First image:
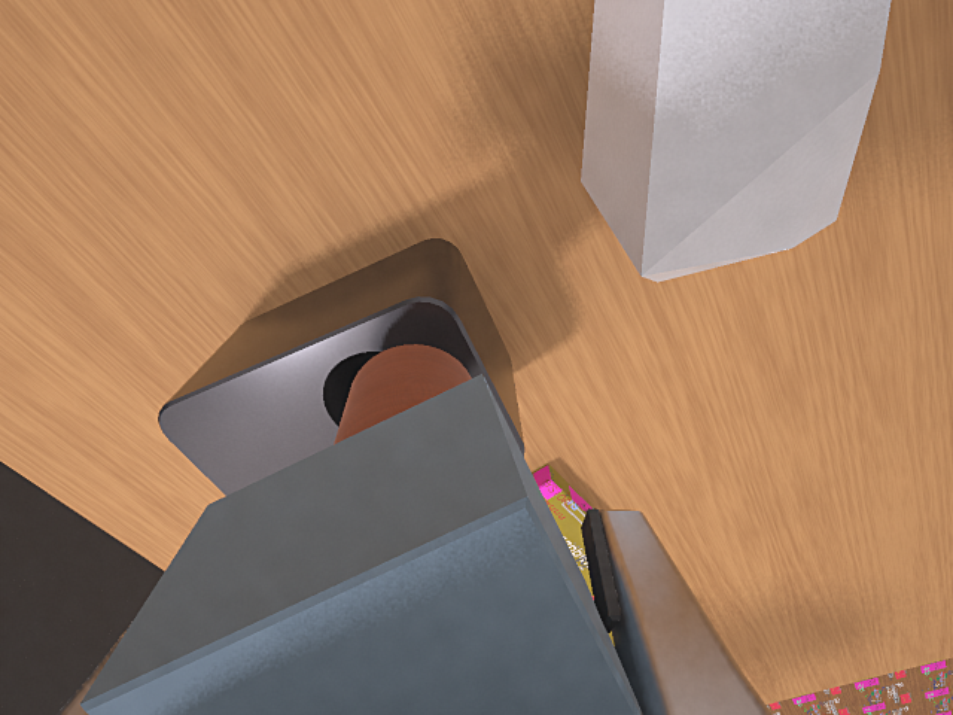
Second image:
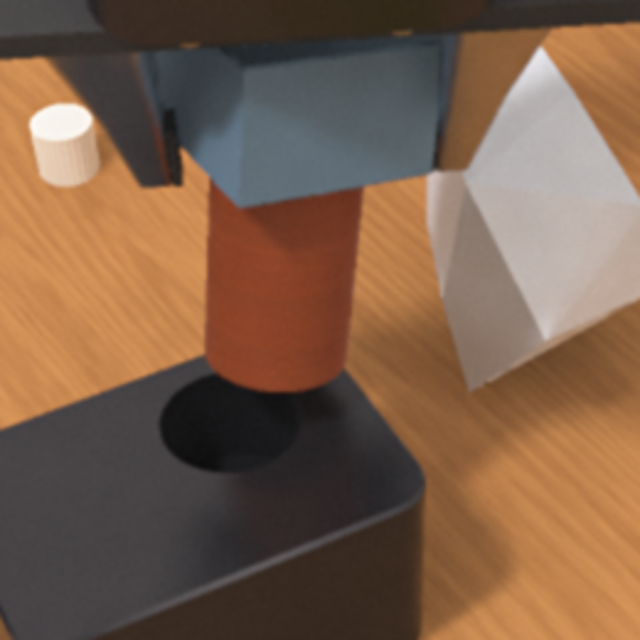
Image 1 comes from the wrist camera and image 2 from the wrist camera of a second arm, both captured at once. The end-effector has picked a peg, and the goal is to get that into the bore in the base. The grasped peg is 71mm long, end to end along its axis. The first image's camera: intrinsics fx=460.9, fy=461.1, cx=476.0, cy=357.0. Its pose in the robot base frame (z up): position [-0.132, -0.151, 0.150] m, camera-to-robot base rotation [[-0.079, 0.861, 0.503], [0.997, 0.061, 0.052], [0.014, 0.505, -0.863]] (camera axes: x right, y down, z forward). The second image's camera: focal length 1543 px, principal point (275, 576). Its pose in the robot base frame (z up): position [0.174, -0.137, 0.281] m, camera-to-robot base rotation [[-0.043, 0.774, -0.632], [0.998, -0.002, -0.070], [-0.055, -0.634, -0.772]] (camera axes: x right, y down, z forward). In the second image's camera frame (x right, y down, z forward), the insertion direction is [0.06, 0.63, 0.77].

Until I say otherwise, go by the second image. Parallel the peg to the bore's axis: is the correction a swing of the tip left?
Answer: no
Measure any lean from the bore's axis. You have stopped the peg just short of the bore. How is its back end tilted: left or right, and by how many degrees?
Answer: Right, 7°
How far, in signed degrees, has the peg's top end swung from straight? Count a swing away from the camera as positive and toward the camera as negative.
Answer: +10°
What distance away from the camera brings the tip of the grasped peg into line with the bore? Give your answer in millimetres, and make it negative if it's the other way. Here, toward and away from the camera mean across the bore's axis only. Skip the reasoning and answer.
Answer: -7.0
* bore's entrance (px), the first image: (380, 400)
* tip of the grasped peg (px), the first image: (413, 404)
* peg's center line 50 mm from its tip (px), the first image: (414, 567)
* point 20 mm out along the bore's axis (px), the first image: (366, 452)
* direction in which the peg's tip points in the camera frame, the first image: [-0.13, -0.35, 0.93]
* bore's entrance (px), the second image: (230, 420)
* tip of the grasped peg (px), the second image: (275, 351)
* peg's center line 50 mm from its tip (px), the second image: (290, 124)
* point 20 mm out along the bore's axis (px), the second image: (222, 350)
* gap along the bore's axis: 12.0 mm
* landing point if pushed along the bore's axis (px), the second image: (278, 393)
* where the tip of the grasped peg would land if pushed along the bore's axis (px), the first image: (418, 377)
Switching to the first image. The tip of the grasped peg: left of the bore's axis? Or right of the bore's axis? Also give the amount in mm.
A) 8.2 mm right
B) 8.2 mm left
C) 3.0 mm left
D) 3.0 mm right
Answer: A
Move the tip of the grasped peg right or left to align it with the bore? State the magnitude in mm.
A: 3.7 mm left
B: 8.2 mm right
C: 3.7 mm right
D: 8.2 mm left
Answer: D
